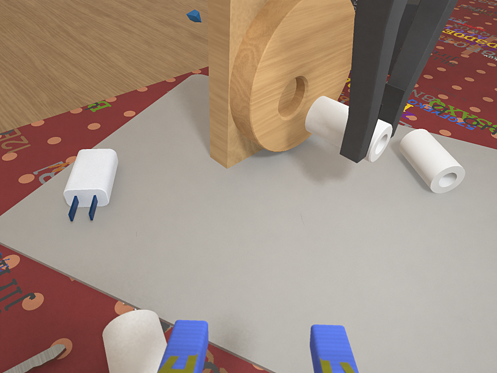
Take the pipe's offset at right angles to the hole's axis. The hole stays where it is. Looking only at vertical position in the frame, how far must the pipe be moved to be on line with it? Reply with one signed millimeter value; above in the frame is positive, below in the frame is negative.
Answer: +2.5 mm

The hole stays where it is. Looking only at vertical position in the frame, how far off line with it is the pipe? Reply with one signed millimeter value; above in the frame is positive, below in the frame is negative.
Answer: -2.5 mm

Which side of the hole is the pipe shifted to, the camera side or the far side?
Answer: The camera side, 3.2 mm.

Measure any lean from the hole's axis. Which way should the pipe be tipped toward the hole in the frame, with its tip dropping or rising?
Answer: rising

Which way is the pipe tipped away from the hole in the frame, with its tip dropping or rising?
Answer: dropping

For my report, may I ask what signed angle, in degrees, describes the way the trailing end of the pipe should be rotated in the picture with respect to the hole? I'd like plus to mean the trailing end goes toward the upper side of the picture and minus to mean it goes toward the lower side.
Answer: -1.6°
